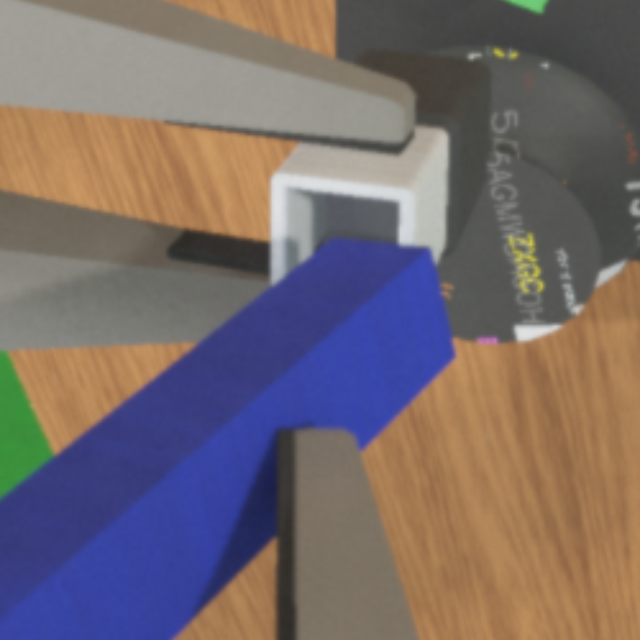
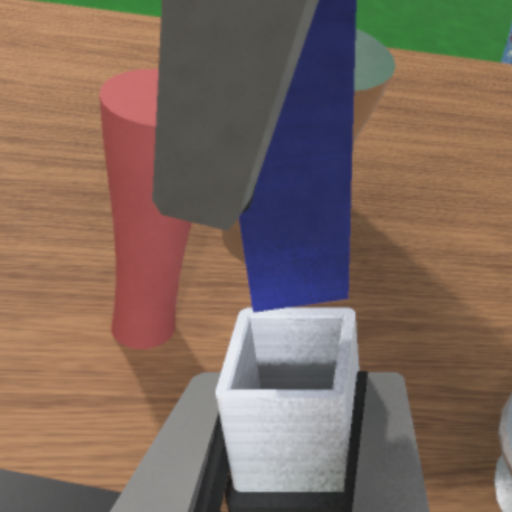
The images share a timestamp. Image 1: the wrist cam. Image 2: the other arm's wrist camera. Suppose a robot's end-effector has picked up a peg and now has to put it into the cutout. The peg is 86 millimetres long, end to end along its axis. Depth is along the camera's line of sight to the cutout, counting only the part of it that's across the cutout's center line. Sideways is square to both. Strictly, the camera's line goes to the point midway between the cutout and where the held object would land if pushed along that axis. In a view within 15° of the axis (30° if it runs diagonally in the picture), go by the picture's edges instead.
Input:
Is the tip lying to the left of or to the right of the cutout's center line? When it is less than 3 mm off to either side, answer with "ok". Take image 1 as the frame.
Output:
Right
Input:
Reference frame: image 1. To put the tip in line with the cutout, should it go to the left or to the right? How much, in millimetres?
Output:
Left, 8 mm
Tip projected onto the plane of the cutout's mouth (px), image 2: (300, 308)
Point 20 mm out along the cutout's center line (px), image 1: (292, 328)
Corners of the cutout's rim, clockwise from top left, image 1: (285, 187), (399, 202), (397, 309), (285, 293)
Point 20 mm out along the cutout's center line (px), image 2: (275, 242)
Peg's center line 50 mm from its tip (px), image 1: (92, 562)
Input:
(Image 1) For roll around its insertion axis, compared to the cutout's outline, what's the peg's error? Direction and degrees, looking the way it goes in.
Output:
Counterclockwise 14°
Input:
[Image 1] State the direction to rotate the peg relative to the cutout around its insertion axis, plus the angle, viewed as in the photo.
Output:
clockwise, 14°
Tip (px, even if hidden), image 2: (296, 266)
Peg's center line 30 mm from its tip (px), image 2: (288, 142)
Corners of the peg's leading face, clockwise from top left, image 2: (249, 236), (332, 226), (344, 298), (256, 310)
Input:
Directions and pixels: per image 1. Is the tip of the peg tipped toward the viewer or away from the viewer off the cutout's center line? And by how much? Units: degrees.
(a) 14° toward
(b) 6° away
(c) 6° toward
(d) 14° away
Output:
a
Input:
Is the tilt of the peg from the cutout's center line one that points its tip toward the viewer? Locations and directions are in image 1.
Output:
Yes
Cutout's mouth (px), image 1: (341, 248)
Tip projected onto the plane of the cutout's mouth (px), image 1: (412, 261)
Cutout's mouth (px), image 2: (289, 350)
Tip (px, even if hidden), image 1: (396, 294)
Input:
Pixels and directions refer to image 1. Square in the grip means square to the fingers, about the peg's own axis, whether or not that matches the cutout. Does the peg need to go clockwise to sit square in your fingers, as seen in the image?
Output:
Yes
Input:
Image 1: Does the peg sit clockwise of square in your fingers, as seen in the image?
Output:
No
